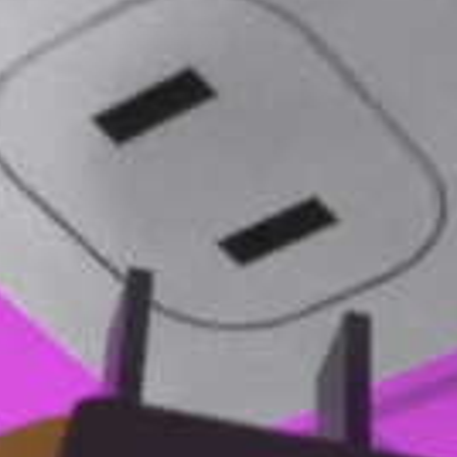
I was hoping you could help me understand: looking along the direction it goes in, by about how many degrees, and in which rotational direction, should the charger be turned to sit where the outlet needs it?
40° clockwise

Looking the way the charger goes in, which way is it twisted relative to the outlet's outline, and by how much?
Counterclockwise, 40°

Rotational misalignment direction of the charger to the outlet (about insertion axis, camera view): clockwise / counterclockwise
counterclockwise

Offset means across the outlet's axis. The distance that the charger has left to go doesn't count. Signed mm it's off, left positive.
-1.7 mm

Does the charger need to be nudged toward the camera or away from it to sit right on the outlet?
Toward it

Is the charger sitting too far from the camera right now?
Yes

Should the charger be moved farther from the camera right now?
No
